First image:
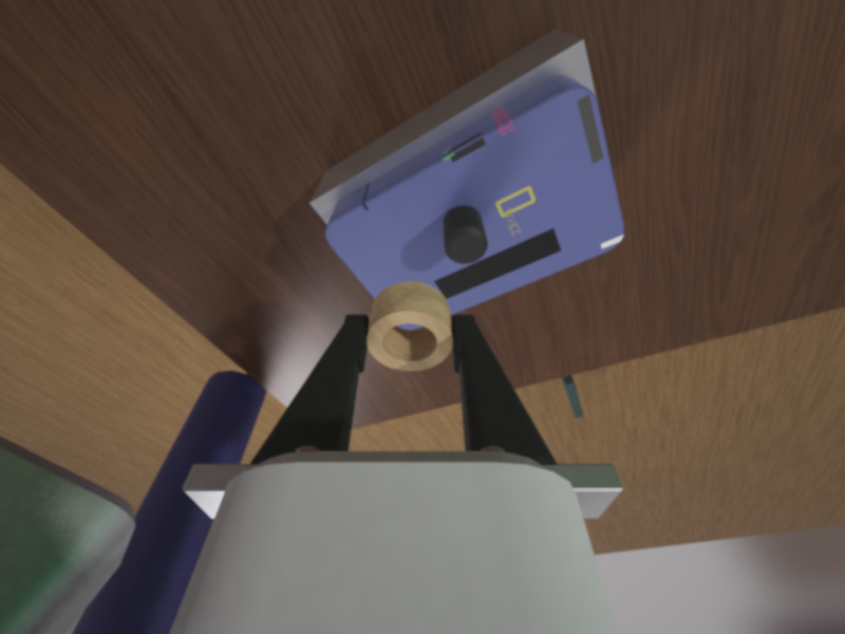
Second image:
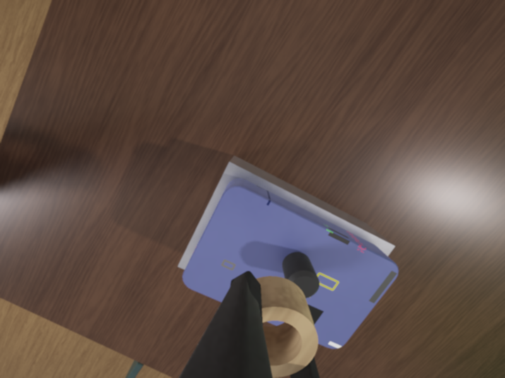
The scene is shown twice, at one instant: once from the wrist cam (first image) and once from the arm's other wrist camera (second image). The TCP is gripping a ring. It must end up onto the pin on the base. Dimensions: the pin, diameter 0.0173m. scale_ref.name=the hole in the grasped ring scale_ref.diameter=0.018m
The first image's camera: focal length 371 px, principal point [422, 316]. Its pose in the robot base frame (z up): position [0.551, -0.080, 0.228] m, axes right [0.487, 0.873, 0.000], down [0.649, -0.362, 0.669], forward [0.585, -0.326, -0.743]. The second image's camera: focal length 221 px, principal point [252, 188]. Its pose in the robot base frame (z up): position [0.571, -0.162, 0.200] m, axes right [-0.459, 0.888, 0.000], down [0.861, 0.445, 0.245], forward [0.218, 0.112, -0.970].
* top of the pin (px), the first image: [466, 248]
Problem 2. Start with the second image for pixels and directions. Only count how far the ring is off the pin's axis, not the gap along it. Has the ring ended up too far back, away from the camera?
No
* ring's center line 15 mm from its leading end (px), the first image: [409, 343]
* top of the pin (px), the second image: [303, 287]
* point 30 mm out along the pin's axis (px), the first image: [474, 296]
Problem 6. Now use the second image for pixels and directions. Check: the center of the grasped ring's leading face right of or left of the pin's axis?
left
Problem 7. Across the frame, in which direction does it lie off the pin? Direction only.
left
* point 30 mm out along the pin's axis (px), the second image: [321, 339]
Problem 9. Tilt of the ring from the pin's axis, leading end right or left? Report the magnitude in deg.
0.0 degrees
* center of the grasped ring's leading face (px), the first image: [410, 312]
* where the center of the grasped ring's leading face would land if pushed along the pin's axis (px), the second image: [265, 265]
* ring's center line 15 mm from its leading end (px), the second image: [273, 343]
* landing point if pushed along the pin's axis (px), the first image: [412, 268]
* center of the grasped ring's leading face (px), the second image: [270, 307]
